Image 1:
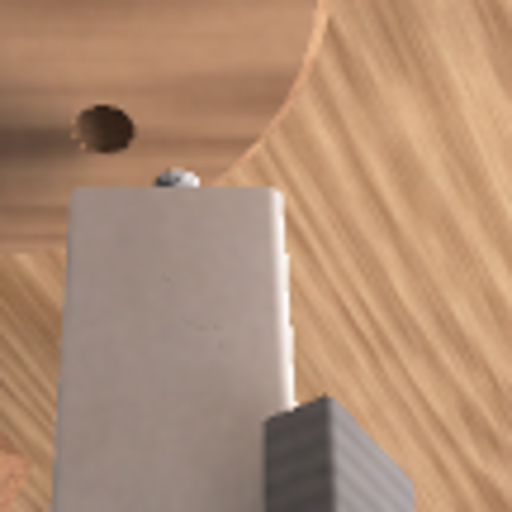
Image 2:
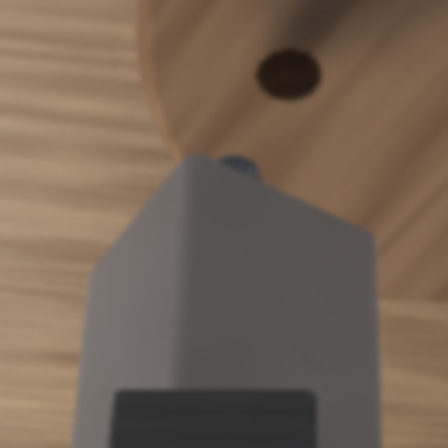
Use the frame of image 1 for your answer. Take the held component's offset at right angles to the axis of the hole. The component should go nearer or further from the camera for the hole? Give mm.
Nearer, 1.2 mm.

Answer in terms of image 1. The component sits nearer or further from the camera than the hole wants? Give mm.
Further, 1.2 mm.

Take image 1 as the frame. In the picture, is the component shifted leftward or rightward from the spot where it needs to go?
It's shifted rightward.
